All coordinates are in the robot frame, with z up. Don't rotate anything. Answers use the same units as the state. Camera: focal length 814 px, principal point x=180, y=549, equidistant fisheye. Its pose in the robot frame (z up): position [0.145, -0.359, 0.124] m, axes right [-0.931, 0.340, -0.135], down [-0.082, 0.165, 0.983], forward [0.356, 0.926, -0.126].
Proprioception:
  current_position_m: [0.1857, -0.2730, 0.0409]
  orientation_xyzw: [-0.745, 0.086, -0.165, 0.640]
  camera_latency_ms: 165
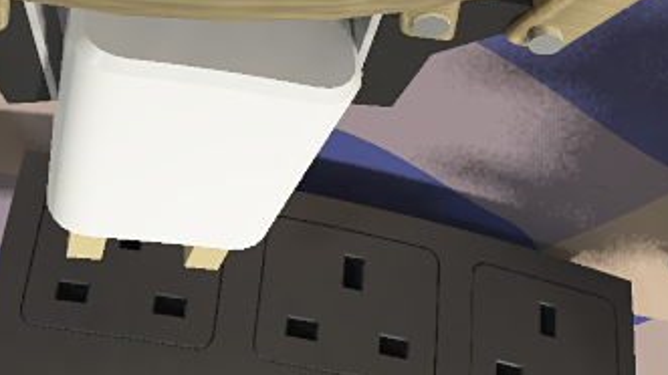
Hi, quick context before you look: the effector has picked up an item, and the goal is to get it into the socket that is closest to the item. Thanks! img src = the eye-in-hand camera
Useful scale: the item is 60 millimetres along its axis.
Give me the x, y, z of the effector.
[0.1857, -0.2730, 0.0409]
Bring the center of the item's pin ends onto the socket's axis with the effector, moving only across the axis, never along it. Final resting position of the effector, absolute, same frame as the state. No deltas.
[0.1883, -0.2742, 0.0373]
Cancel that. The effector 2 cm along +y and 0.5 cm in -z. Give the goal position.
[0.1857, -0.2530, 0.0359]
